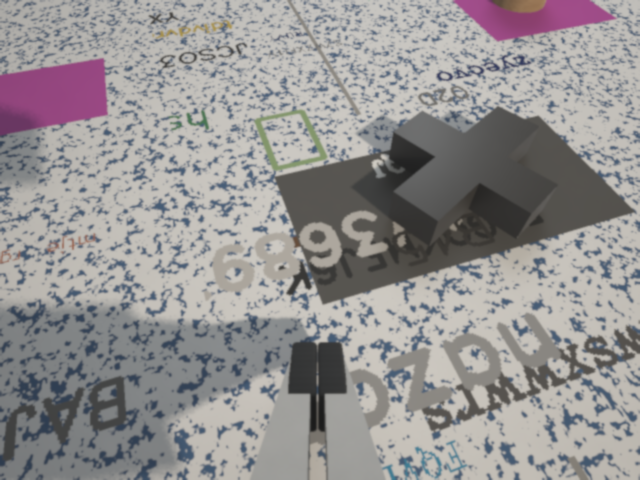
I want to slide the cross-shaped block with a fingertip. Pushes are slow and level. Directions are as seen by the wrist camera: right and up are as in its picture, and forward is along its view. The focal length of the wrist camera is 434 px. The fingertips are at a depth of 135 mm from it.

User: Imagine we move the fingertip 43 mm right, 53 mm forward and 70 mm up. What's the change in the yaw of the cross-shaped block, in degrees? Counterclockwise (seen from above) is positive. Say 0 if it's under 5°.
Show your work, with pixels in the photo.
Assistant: The push goes from (317, 357) to (418, 162).
In the photo, it goes mostly up.
The center of mass is at (466, 170). Projected to the push's height, it's at (467, 166).
The push's line passes left of the center of mass.
Pushing up, left of the center of mass, turns it clockwise.
Answer: -23
